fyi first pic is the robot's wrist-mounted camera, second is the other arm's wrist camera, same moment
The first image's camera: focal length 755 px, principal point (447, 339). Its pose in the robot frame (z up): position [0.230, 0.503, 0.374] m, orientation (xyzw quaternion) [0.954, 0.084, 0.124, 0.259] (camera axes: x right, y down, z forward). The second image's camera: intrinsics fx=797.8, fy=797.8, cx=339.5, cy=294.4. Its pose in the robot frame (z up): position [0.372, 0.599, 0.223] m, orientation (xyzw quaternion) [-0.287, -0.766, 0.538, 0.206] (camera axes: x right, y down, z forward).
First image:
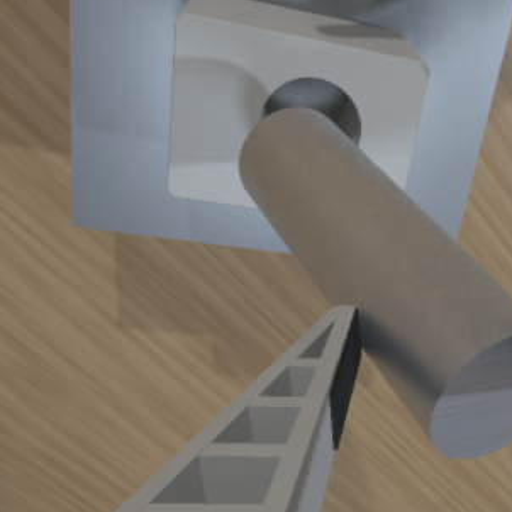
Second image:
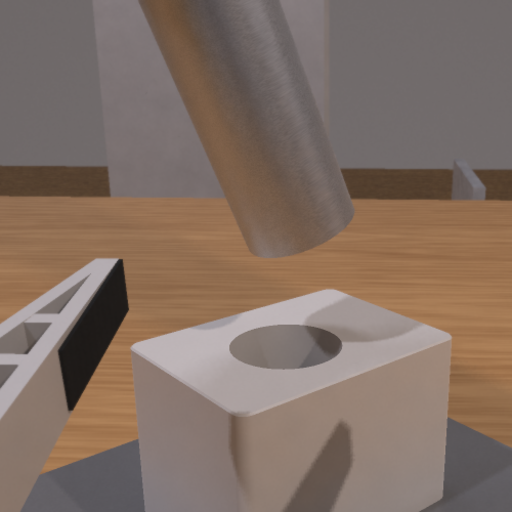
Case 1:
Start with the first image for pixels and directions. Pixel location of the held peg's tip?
(292, 160)

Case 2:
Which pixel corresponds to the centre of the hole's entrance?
(311, 128)

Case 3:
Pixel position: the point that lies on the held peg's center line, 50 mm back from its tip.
(374, 254)

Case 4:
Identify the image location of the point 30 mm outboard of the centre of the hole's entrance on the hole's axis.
(315, 159)

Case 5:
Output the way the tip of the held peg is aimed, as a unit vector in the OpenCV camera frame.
[-0.51, -0.58, 0.64]

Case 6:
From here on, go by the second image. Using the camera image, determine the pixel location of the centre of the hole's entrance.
(286, 345)

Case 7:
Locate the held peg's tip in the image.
(300, 227)

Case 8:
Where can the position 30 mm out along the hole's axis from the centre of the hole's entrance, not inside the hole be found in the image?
(284, 240)

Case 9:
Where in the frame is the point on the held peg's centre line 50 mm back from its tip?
(228, 47)

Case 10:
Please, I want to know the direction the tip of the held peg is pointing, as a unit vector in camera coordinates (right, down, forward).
[0.32, 0.82, 0.48]

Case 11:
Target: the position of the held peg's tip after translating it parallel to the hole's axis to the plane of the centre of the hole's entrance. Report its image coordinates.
(302, 338)

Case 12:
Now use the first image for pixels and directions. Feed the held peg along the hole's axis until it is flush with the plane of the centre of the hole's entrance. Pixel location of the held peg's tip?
(290, 127)

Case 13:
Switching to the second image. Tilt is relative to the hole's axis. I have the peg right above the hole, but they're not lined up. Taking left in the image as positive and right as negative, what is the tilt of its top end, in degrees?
20°

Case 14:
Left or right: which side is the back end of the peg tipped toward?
Left

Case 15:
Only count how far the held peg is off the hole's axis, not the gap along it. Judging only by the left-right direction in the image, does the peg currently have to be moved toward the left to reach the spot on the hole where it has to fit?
Yes

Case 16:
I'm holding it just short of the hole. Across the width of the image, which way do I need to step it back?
To the left.

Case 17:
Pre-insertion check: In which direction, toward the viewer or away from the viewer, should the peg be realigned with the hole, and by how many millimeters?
Toward the viewer, 4.5 mm

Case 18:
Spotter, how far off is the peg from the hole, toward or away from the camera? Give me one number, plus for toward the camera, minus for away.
-4.5 mm

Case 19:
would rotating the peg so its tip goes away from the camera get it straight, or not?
no
